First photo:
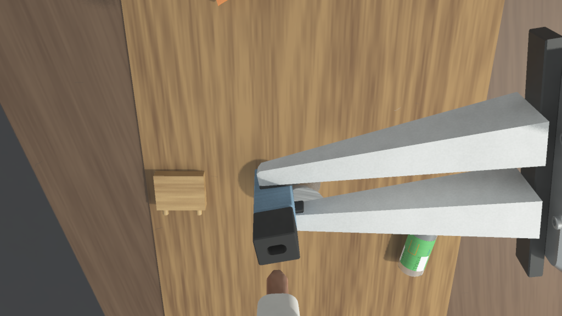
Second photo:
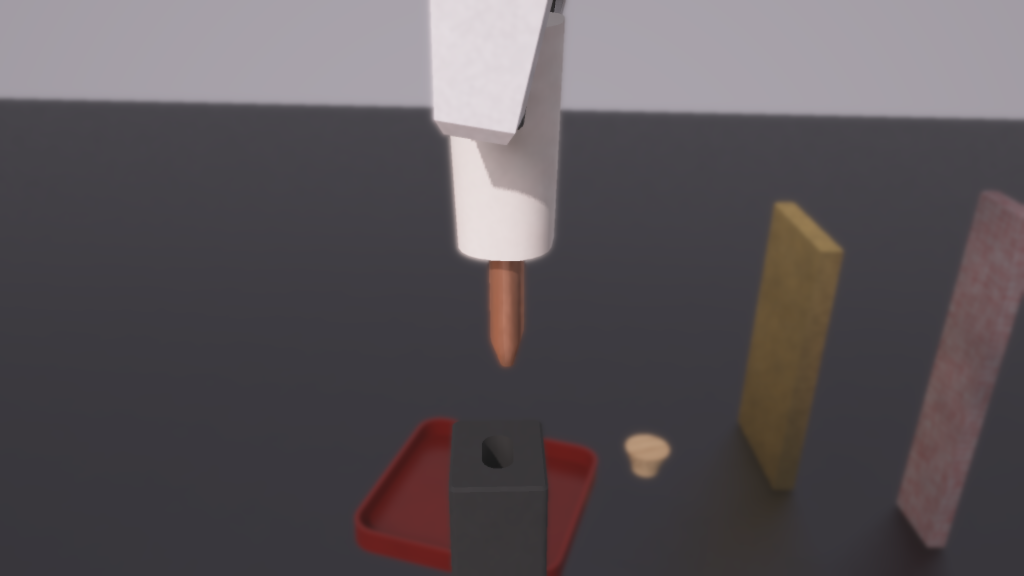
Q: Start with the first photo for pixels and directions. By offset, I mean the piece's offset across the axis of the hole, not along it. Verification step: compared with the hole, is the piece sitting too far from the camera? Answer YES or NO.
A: NO
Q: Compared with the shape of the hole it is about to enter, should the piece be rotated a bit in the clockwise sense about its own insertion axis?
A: No
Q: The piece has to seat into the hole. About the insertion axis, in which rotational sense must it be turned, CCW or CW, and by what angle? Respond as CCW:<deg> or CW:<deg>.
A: CCW:9
